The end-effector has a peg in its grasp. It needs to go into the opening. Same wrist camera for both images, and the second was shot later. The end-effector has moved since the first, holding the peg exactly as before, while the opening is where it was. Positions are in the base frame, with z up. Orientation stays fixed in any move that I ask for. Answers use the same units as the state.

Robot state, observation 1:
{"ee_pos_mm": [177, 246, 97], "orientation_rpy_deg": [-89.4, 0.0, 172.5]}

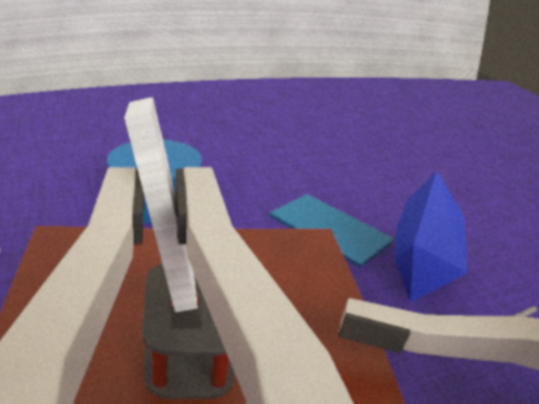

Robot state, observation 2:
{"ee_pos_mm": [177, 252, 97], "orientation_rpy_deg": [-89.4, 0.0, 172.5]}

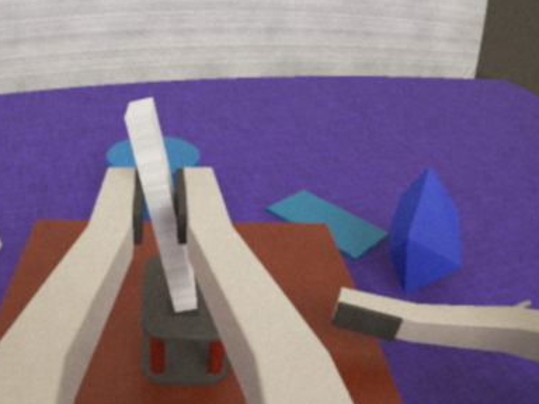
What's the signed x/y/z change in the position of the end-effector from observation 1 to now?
[0, 6, 0]

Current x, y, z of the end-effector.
[177, 252, 97]

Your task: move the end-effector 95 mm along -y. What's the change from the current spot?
[0, -95, 0]
